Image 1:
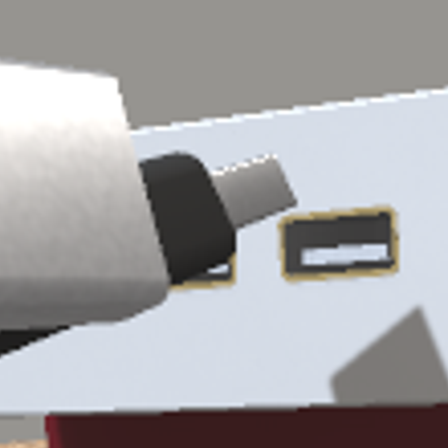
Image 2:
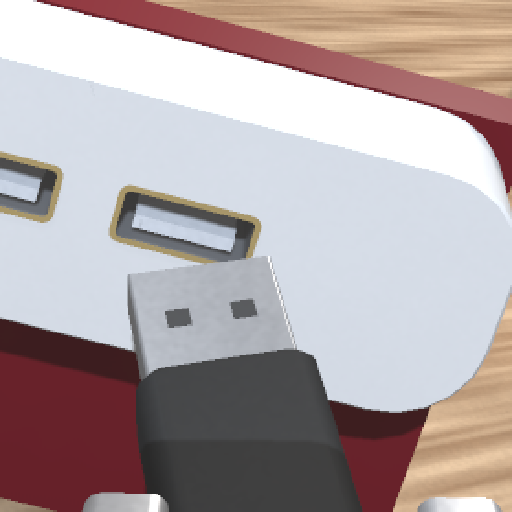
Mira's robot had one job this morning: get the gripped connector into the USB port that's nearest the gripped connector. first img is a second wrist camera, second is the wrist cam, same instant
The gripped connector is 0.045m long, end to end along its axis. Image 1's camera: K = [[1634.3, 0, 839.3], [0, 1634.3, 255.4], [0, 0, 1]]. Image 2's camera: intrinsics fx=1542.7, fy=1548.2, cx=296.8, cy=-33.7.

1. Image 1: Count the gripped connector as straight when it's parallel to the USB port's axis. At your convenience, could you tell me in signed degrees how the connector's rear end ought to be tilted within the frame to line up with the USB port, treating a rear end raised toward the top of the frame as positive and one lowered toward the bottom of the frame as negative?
+10°
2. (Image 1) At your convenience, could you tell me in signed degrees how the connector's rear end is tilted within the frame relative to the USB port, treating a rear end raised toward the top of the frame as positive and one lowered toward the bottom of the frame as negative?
-10°
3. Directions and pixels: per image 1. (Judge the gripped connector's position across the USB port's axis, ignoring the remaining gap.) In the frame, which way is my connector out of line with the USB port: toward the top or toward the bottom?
top
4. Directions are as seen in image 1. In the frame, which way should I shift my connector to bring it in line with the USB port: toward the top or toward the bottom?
bottom
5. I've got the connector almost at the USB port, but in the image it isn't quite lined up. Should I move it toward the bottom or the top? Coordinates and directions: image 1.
bottom
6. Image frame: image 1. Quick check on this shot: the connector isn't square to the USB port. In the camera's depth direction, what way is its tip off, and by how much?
Away from the camera, 18°
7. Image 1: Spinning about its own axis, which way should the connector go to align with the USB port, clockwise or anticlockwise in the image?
It should go clockwise.
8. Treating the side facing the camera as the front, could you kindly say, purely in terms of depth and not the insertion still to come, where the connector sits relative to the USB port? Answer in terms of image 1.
In front of it
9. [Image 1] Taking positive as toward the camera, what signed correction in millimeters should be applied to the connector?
-1 mm
